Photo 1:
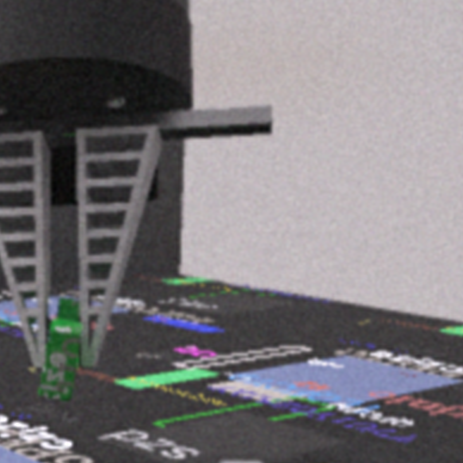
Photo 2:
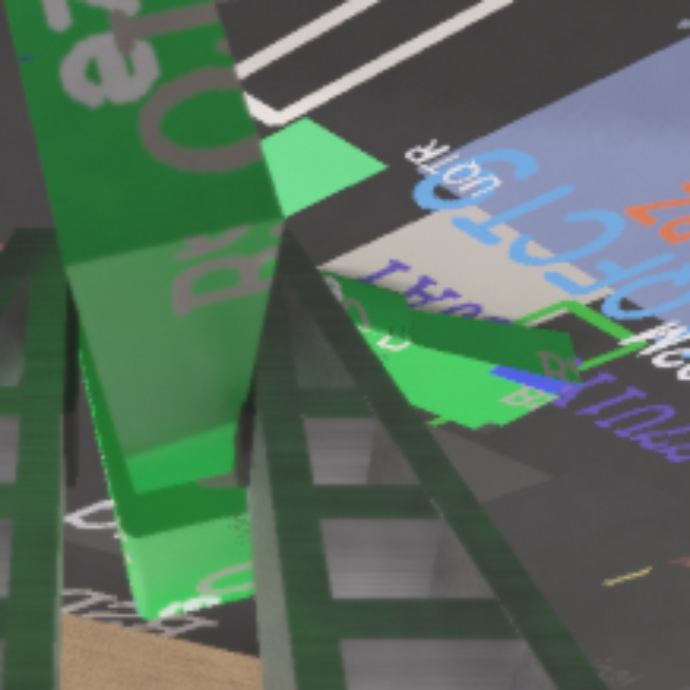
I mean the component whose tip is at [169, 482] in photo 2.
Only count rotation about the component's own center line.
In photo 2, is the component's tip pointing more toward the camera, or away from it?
away
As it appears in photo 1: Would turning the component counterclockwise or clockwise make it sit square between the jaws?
counterclockwise
